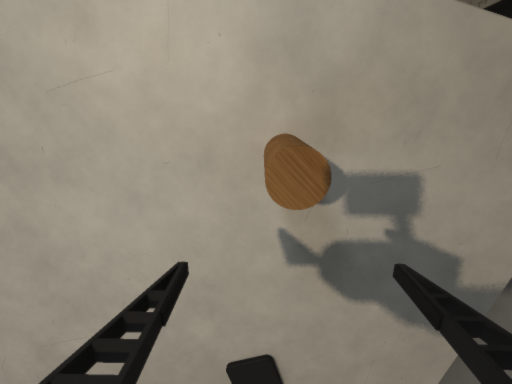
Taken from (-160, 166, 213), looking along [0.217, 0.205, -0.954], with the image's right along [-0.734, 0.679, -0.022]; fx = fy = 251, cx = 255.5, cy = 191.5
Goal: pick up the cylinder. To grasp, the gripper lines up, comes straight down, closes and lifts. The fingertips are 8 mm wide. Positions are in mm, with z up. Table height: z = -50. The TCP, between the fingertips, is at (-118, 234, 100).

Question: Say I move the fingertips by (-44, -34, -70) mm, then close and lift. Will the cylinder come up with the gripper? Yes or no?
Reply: No

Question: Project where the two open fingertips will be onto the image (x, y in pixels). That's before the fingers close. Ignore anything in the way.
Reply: (221, 147) and (369, 147)

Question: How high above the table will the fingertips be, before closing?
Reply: 80 mm

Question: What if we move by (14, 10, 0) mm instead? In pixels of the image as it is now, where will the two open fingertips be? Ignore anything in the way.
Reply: (184, 294) and (381, 296)

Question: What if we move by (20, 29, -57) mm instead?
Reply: (218, 263) and (355, 264)

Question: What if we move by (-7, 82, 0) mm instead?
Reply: (299, 350) and (483, 354)

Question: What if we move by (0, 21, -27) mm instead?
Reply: (224, 264) and (390, 266)

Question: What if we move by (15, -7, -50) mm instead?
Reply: (186, 232) and (334, 233)

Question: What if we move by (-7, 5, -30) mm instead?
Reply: (215, 238) and (383, 240)

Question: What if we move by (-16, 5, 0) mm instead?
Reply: (216, 255) and (425, 257)
